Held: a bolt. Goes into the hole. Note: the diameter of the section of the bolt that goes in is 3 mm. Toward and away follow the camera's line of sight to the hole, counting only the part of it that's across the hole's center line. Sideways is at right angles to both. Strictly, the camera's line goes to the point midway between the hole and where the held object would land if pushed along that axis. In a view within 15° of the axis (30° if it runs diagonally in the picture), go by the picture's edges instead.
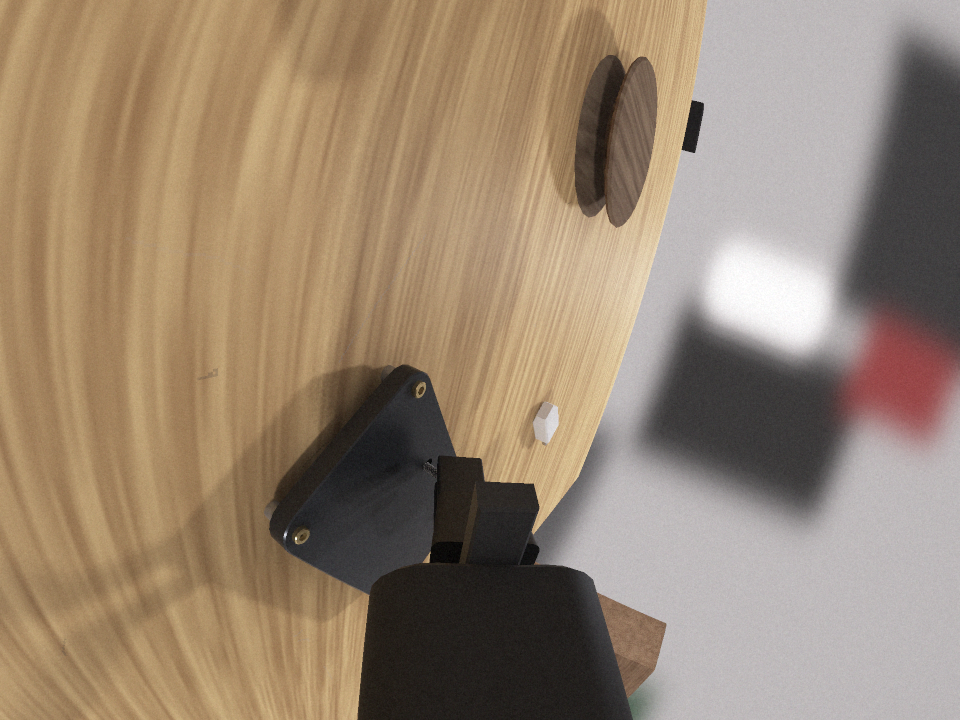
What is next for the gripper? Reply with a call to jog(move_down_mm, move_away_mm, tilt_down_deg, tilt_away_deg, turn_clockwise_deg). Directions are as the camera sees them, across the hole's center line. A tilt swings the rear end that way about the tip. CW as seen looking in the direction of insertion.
jog(-1.4, 1.5, -3, 6, 0)
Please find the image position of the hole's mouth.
[428, 463]
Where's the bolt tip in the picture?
[425, 466]
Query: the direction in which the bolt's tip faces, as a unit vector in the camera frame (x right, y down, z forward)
[-0.77, -0.35, 0.53]
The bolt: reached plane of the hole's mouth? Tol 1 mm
yes
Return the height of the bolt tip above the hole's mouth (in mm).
0.3
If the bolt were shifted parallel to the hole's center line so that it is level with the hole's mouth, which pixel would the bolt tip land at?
[424, 465]
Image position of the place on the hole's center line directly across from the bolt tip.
[429, 463]
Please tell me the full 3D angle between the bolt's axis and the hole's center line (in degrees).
7
